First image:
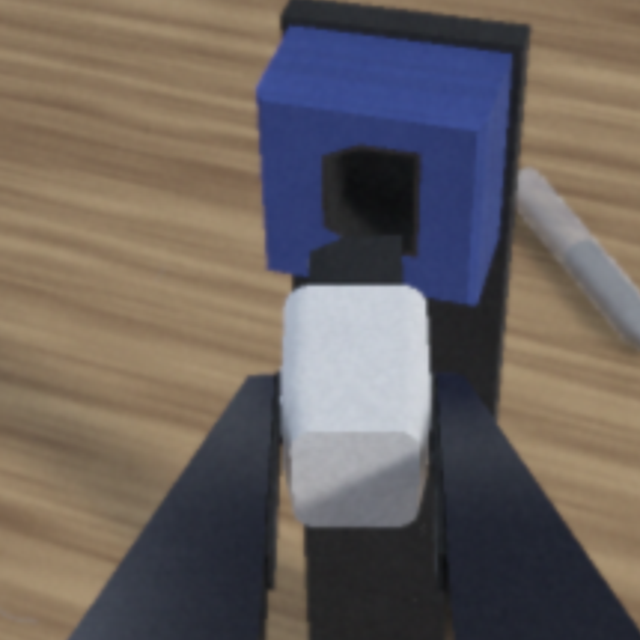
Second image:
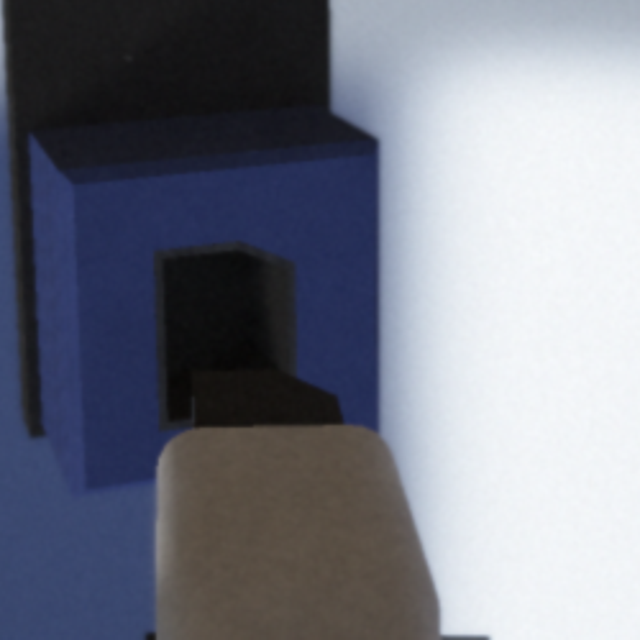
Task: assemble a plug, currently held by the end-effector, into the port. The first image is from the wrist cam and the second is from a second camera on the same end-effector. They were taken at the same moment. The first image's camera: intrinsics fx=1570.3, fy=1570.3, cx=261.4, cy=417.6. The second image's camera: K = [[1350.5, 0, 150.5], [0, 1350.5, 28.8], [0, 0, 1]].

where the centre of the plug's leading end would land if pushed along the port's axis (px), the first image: (394, 189)
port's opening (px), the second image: (227, 332)

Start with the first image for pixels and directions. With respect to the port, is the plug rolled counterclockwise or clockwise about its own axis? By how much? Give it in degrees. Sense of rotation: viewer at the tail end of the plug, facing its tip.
0 deg

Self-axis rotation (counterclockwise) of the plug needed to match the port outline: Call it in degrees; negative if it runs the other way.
0
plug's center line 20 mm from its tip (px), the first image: (355, 407)

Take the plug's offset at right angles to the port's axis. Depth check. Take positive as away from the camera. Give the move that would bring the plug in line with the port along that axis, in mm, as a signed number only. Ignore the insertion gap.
+3

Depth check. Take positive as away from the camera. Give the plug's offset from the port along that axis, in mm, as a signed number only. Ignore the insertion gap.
-3
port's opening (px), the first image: (370, 199)

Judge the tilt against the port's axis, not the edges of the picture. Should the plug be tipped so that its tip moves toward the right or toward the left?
Its tip should move toward the right.
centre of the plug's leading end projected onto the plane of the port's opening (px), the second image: (193, 359)

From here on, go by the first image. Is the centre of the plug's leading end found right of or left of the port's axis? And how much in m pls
0.002 m right
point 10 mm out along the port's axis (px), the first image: (347, 251)
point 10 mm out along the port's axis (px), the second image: (268, 382)
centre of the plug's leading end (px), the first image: (355, 283)
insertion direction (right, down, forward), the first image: [0.30, -0.69, 0.66]

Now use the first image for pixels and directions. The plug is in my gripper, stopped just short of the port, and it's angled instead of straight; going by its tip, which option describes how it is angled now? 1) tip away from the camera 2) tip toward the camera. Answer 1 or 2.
1

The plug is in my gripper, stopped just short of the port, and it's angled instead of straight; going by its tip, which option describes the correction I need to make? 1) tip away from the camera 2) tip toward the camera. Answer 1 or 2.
2
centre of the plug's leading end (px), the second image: (264, 457)

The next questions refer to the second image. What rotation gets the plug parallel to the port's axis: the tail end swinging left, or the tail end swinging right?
right

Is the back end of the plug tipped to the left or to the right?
left
